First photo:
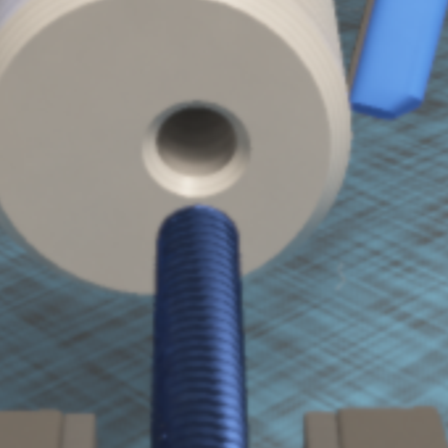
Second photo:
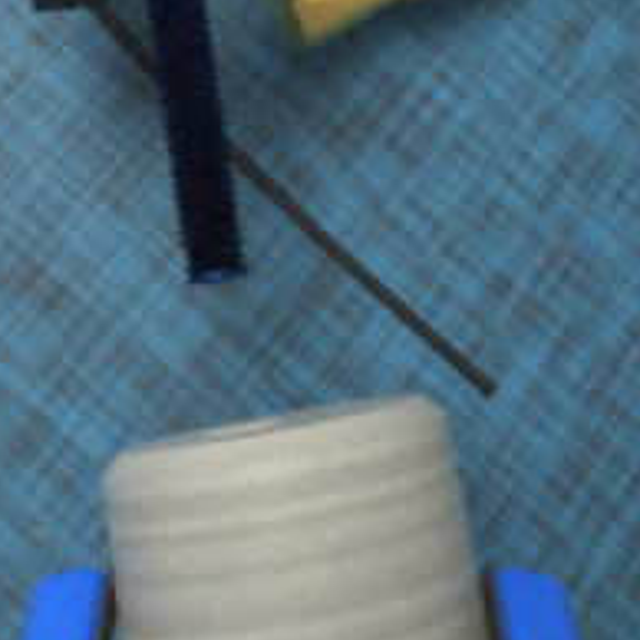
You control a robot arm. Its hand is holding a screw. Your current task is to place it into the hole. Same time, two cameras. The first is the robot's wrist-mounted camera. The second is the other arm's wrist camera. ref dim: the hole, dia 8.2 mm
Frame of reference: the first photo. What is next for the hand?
It's lined up and straight, so slide it straight in.
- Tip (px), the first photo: (197, 238)
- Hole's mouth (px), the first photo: (196, 149)
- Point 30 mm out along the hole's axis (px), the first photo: (198, 323)
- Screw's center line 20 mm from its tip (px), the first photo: (198, 368)
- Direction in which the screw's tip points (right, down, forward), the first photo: [0.00, -0.63, 0.78]
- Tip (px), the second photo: (217, 280)
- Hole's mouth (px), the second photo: (240, 429)
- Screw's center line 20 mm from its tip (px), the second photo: (193, 113)
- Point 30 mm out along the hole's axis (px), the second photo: (200, 166)
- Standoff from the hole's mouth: 16.5 mm
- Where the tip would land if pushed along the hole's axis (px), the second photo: (240, 429)
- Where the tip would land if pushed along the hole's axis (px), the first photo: (196, 149)
